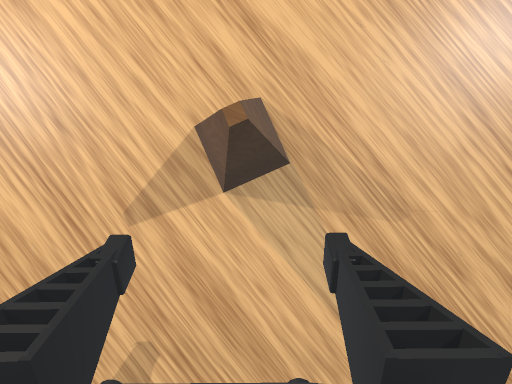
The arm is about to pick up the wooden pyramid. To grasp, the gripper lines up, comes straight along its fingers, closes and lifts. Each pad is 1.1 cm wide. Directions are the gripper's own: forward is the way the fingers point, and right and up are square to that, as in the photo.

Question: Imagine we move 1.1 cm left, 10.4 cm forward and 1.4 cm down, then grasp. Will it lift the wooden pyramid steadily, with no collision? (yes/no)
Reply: no

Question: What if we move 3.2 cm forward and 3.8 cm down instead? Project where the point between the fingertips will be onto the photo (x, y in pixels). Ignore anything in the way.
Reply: (236, 278)

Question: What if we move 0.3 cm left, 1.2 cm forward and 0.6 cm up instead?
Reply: (221, 216)
